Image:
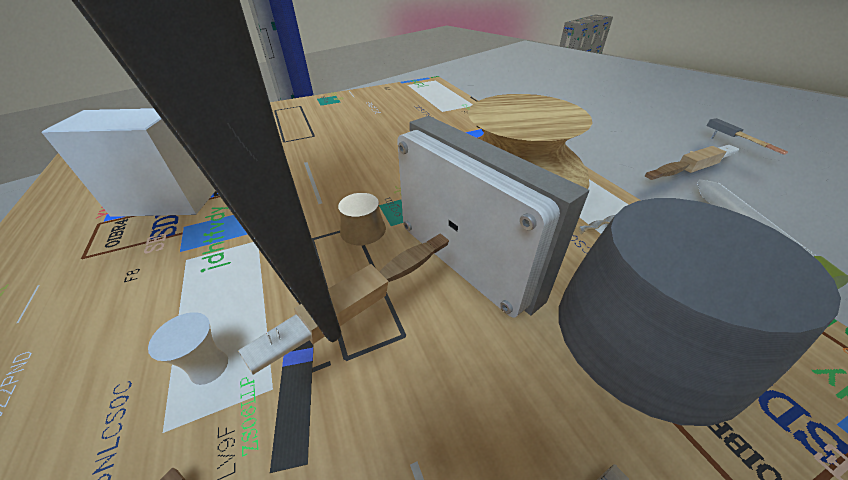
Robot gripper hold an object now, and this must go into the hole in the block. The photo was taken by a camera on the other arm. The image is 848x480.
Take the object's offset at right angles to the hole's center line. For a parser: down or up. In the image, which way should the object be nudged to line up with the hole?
up
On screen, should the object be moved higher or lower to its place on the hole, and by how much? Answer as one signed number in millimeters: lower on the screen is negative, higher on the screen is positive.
+3 mm
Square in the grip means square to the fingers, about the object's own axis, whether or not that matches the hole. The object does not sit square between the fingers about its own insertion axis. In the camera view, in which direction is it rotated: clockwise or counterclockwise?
Clockwise
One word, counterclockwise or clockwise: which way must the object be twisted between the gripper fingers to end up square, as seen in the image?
counterclockwise
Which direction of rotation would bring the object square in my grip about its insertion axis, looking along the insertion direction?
Counterclockwise
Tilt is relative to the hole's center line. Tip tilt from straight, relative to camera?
9.3° away from the camera.
